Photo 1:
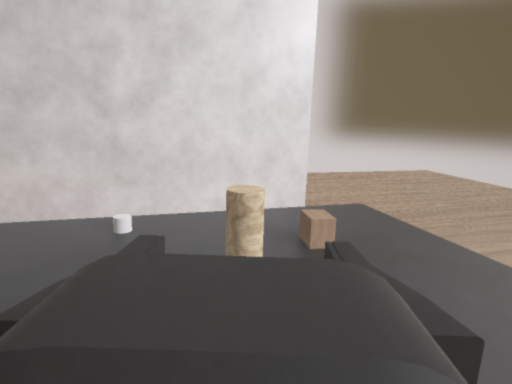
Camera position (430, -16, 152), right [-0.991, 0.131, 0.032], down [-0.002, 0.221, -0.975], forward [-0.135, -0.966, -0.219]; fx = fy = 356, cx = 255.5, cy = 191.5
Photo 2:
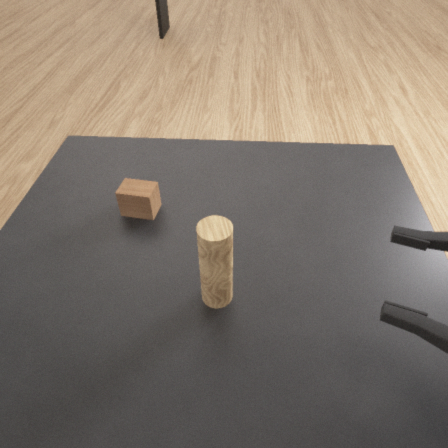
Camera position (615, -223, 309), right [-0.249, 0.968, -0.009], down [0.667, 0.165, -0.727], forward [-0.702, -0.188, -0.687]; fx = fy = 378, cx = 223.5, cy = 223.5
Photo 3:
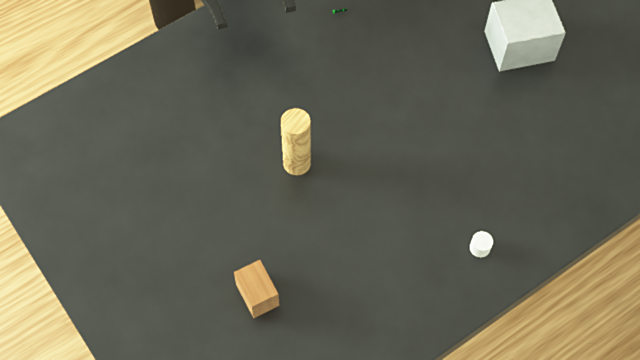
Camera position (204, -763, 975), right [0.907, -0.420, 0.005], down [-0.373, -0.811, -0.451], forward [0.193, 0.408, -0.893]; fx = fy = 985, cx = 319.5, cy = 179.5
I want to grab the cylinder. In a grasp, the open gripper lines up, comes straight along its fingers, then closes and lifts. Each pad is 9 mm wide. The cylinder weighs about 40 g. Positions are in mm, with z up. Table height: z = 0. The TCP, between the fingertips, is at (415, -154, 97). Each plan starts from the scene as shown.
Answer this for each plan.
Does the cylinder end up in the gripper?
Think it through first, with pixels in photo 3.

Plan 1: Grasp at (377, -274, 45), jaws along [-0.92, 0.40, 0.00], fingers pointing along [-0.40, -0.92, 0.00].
Open fingertips: (240, 141) and (301, 140)
Their height above the table: 45 mm
Way in: a finger hits the cylinder at (301, 131).
Answer: No.

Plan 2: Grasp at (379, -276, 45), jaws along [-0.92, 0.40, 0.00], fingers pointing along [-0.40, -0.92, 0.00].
Open fingertips: (242, 142) and (303, 141)
Their height above the table: 45 mm
Way in: a finger hits the cylinder at (304, 131).
Answer: No.
